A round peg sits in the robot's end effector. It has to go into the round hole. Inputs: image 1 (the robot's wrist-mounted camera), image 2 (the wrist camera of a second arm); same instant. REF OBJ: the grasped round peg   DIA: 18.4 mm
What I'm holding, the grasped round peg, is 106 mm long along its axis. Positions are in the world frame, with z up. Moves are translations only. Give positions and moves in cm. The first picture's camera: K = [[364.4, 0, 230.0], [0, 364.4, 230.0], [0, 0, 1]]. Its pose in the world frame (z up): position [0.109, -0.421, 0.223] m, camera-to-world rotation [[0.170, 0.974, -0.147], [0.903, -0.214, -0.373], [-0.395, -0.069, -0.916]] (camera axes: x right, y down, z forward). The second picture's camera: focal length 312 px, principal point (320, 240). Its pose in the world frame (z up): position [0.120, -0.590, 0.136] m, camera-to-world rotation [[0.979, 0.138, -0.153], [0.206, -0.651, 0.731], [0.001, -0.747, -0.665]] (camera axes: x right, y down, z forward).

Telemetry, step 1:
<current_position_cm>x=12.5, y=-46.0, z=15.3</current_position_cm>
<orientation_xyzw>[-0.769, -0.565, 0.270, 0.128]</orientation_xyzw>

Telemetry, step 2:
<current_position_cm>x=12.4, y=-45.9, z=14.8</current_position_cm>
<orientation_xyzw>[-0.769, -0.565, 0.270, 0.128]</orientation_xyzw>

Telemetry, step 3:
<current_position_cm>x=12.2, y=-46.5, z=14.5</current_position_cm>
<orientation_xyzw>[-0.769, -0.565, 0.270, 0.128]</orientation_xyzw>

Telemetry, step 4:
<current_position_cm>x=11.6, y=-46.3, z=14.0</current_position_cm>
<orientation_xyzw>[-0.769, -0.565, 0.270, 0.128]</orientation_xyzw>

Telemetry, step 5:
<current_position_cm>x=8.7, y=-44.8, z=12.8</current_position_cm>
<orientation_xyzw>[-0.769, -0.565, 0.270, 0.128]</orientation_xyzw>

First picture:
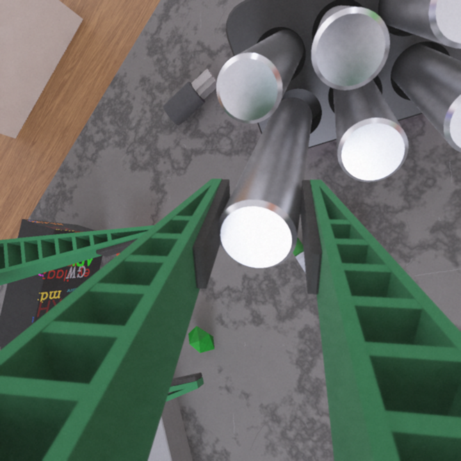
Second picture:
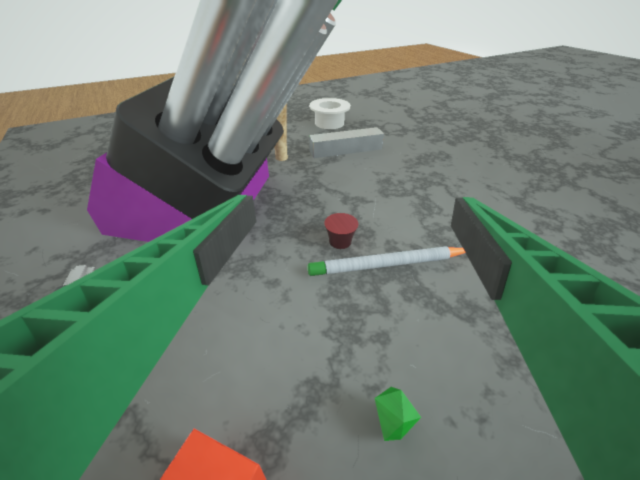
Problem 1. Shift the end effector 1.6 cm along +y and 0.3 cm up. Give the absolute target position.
x=8.7, y=-43.2, z=13.1
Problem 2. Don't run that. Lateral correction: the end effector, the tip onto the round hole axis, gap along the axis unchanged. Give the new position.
x=8.8, y=-44.6, z=12.8
